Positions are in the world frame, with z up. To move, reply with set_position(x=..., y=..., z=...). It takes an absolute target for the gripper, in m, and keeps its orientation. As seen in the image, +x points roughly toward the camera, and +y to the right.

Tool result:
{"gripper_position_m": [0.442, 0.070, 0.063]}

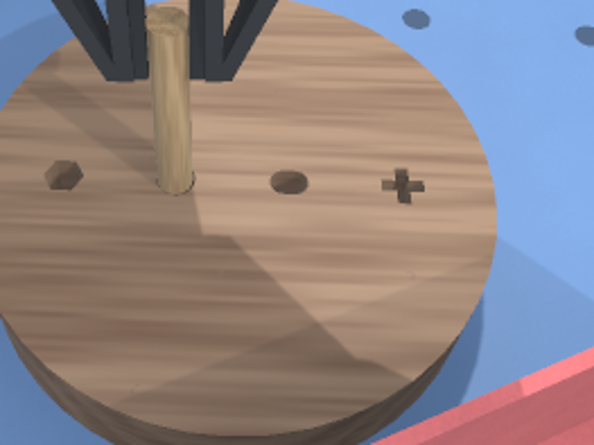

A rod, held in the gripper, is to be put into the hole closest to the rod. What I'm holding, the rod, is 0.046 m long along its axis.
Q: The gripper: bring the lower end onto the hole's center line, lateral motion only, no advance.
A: set_position(x=0.442, y=0.070, z=0.063)

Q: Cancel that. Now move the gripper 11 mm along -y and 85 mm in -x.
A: set_position(x=0.357, y=0.059, z=0.063)
